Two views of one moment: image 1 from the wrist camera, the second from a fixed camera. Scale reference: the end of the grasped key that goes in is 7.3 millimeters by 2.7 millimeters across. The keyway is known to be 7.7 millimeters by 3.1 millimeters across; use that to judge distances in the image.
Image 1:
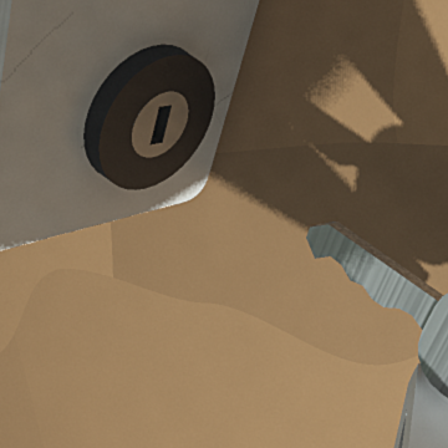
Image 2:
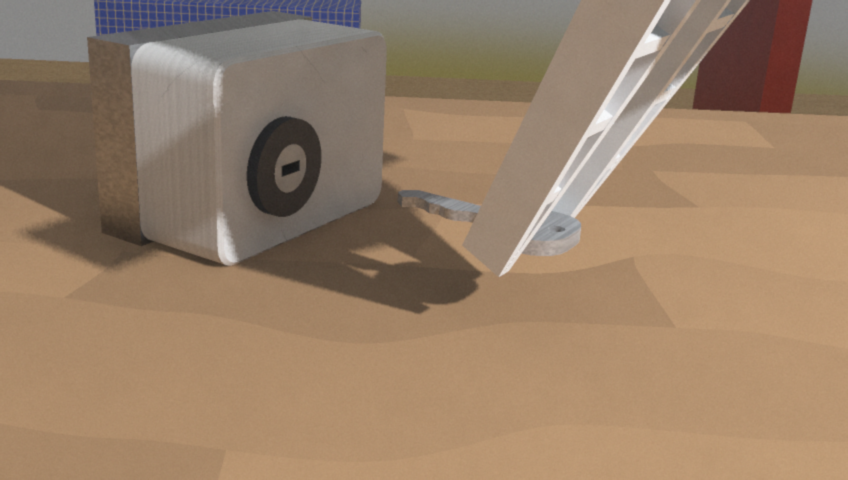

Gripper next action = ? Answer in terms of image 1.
It's lined up and straight, so guide it straight in.
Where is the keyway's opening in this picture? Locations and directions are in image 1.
(160, 124)
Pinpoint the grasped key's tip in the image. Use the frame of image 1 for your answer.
(312, 230)
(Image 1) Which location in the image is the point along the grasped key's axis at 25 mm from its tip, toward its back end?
(427, 311)
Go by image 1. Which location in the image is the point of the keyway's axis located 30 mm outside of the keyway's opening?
(288, 213)
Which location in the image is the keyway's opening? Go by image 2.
(290, 168)
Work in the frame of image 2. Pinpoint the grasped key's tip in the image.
(400, 195)
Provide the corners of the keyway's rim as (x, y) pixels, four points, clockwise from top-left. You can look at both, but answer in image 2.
(281, 165), (299, 159), (299, 170), (281, 177)
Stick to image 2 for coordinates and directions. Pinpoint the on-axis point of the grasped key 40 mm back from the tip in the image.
(542, 232)
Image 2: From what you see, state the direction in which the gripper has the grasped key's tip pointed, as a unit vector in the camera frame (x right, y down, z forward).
[-0.84, -0.24, 0.49]
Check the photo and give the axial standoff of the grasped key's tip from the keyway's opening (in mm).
36 mm
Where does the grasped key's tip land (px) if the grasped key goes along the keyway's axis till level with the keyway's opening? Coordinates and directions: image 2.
(290, 167)
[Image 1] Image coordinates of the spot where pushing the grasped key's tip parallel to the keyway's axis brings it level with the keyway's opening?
(160, 124)
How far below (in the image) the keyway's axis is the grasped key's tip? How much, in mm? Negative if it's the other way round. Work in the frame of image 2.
0
